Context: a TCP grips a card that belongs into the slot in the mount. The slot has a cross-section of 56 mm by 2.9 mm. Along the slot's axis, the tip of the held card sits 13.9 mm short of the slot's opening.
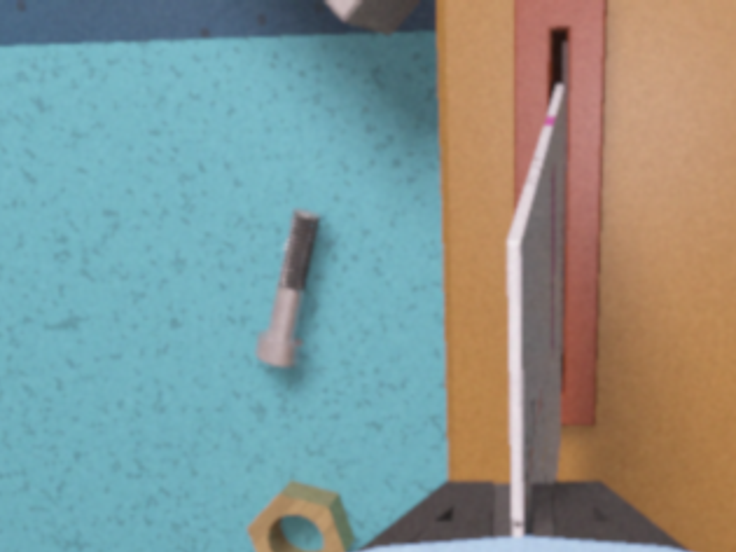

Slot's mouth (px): (557, 222)
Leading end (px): (559, 278)
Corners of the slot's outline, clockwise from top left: (550, 28), (569, 28), (563, 394), (546, 394)
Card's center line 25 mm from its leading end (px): (551, 332)
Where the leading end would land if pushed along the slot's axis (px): (564, 267)
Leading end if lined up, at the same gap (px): (551, 230)

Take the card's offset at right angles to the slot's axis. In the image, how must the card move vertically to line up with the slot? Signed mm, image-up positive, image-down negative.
+7 mm

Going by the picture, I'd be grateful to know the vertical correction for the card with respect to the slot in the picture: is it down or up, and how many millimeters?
Up, 7 mm

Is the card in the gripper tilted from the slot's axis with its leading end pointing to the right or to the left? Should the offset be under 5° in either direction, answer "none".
none

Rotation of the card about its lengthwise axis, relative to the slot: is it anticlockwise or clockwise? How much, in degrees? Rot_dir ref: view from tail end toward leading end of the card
0°

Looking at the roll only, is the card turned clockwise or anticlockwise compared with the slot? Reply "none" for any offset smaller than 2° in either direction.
none

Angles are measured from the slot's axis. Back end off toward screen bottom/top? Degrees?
Toward screen bottom, 8°

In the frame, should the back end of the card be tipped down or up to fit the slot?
up
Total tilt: 8°
